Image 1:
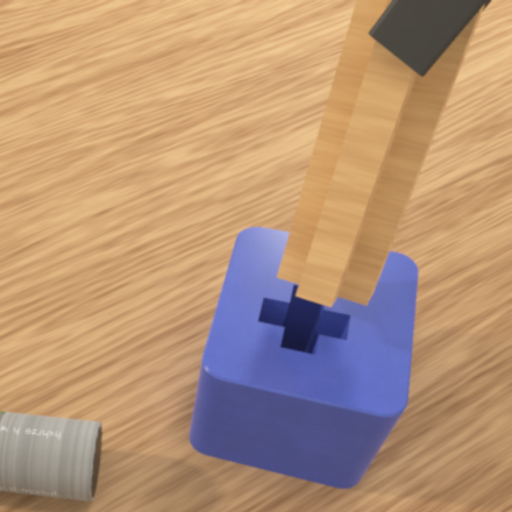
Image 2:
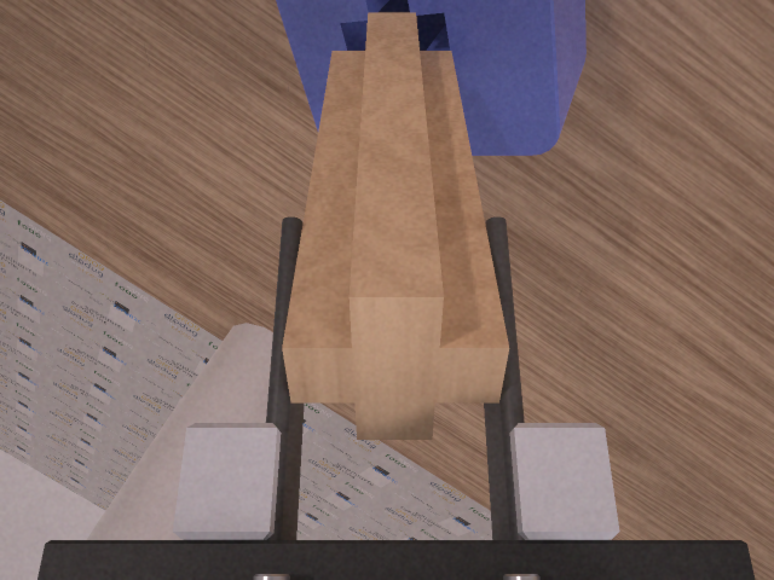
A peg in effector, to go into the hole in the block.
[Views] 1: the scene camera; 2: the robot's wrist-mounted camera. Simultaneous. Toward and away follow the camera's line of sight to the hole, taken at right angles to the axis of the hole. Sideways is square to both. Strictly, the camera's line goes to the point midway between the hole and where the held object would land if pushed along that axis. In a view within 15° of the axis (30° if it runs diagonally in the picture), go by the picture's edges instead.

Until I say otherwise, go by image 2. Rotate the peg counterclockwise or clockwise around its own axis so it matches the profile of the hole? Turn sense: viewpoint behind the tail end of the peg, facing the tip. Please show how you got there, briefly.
Across its tip, its midline runs from [333, 72] to [449, 72]
Matched to the hole, that would run from [335, 85] to [449, 60]
So it's rolled about 13° clockwise
Answer: counterclockwise
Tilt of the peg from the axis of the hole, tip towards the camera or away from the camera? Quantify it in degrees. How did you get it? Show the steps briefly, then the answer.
Tip at [391, 72]
50 mm back along its center line: [392, 161]
If it were straight, that would be at [319, 164]
The difference has a component of 41.1 px towards the camera
At about 3.21 px/mm, that's 41.1 / 3.21 = 12.8 mm
Its tail end leans asin(12.8 / 50) = 15° that way, so its tip points away from the camera
Answer: away, 15 degrees
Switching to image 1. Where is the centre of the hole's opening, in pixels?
[304, 318]
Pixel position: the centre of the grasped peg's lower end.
[324, 285]
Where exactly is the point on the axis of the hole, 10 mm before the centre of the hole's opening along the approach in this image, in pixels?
[310, 300]
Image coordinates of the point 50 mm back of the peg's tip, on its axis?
[370, 149]
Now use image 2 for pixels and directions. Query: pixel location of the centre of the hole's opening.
[394, 40]
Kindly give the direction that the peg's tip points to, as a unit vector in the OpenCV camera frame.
[0.00, -0.66, 0.75]
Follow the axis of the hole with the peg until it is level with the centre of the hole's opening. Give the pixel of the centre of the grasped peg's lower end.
[409, 50]
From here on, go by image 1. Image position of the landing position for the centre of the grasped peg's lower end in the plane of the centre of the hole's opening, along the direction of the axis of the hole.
[314, 312]
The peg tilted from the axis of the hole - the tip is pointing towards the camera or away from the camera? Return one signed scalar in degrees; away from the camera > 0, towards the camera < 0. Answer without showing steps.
-21
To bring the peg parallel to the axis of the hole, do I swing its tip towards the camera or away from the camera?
away
